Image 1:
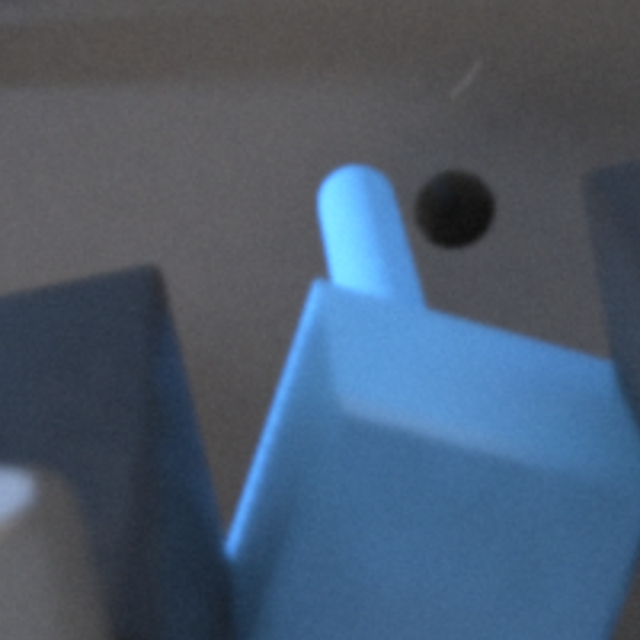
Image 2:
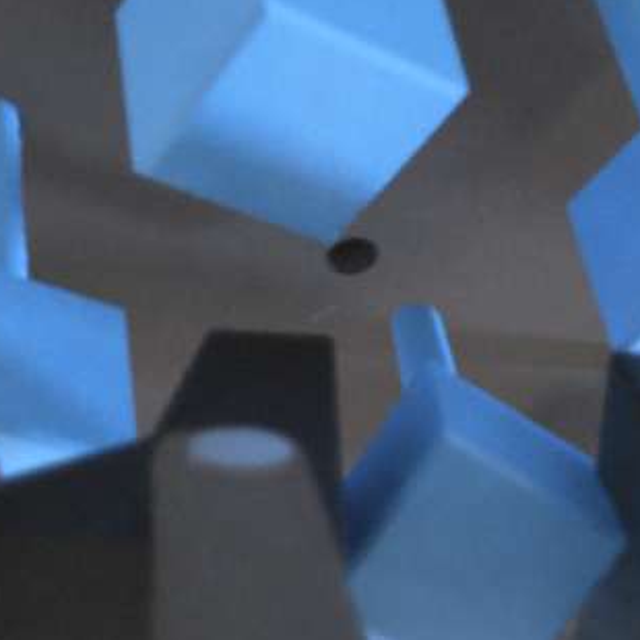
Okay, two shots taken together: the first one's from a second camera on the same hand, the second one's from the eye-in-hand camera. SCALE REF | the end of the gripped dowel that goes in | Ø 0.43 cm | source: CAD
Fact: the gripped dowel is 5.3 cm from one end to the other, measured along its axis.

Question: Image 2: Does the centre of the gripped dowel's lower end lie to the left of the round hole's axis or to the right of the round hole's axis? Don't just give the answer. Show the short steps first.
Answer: Tip at [416, 325], round hole at [352, 256]
Gap along the axis ≈ 9.5 mm
Pushed straight in, it lands at [397, 247]
Its miss has a component of 46.6 px right
Scale that way ≈ 10.89 px/mm
Offset = 46.6 / 10.89 = 4.3 mm
So: right
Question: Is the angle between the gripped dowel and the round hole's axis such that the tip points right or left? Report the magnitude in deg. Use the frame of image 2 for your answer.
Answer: right, 1°
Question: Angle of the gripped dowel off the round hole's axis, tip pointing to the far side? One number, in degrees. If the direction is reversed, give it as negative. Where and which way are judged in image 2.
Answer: 34
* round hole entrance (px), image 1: [454, 209]
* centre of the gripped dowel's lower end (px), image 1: [356, 202]
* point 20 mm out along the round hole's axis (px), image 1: [387, 120]
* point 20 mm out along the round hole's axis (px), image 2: [388, 428]
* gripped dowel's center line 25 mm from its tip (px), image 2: [438, 418]
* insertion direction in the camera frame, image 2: [-0.14, -0.80, 0.58]
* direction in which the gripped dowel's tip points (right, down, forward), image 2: [-0.01, -0.35, 0.94]
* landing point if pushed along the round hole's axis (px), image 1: [390, 239]
